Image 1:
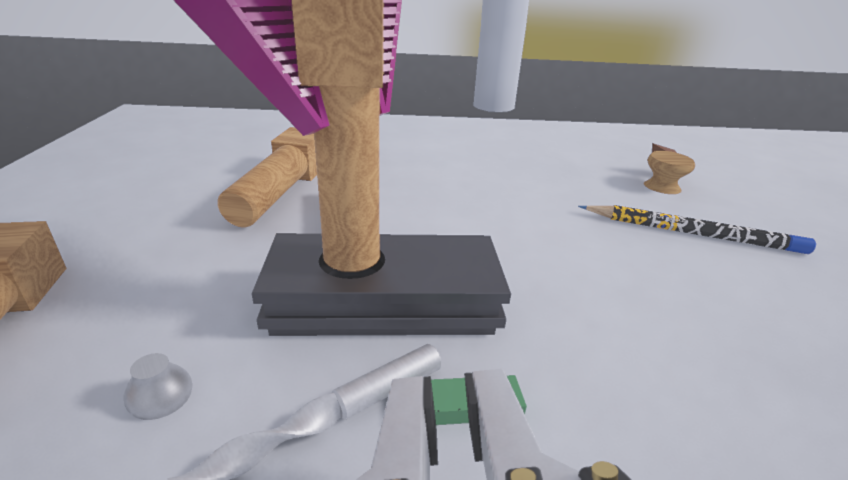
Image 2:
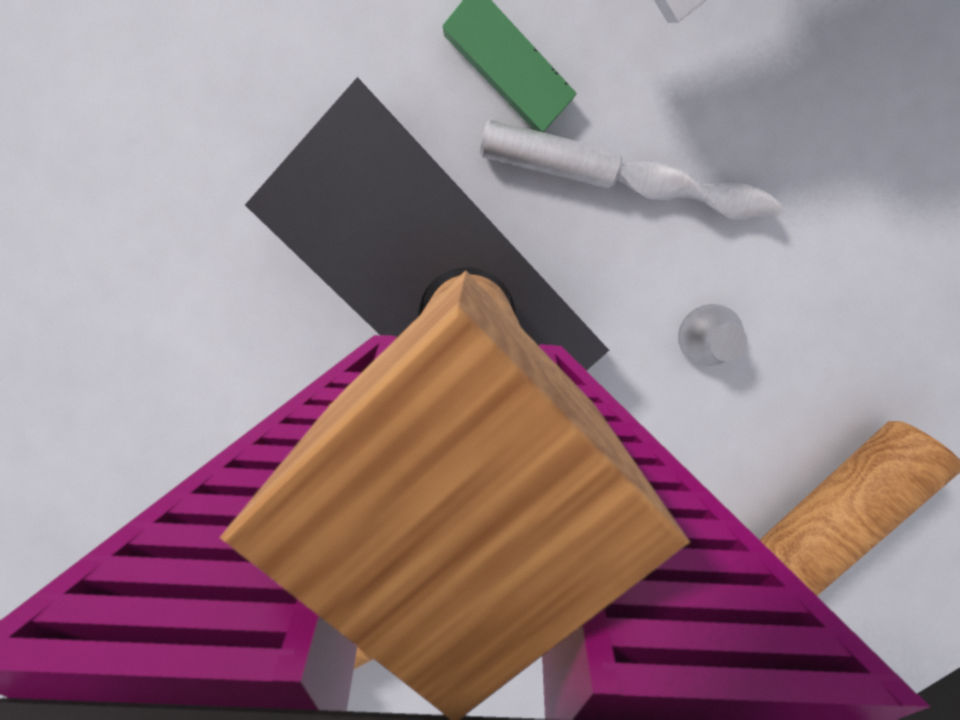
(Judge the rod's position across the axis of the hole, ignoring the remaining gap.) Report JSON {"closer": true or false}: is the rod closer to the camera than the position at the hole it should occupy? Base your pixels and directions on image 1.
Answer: {"closer": true}
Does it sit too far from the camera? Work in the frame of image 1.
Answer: No.
